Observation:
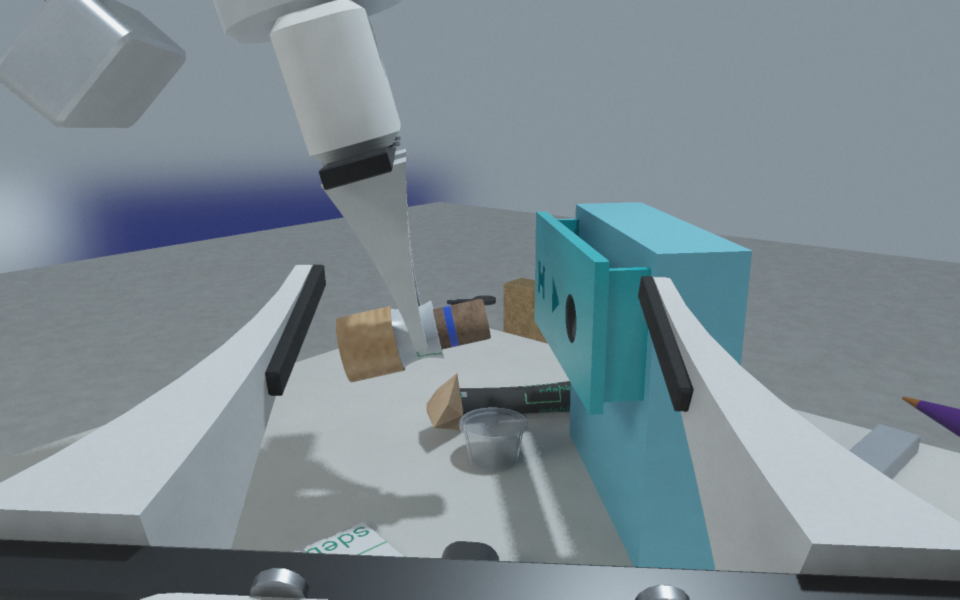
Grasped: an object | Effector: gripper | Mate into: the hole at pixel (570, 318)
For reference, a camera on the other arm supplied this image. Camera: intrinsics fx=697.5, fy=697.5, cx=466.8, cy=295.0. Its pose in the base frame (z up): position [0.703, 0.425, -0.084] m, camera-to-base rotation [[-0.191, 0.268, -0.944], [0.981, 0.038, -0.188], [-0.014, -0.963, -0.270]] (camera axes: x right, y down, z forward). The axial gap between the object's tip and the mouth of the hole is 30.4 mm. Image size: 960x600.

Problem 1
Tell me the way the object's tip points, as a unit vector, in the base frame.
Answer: [-0.27, 0.95, 0.19]
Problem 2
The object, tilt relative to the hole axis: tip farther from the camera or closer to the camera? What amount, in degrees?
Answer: 3° closer
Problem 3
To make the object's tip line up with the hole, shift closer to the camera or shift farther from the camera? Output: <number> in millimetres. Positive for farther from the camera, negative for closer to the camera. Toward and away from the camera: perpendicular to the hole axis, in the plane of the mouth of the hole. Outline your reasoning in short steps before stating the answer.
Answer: Tip at x=486, y=318, hole at x=570, y=318
Gap along the axis ≈ 30.4 mm
Pushed straight in, it lands at x=564, y=315
Its miss has a component of 6.0 px farther from the camera
Scale that way ≈ 0.58 px/mm
Offset = 6.0 / 0.58 = 10.3 mm
Answer: -10.3
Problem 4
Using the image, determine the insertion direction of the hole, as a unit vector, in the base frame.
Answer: [-0.27, 0.96, 0.00]
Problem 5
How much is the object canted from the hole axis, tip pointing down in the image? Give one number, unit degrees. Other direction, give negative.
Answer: -10
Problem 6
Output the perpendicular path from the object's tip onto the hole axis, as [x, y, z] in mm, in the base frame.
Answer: [9.9, 2.8, 2.0]
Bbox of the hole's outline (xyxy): [565, 296, 575, 340]
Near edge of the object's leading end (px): x=487, y=318
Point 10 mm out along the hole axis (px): x=544, y=319
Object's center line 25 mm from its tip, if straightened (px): x=421, y=321
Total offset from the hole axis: 10.5 mm
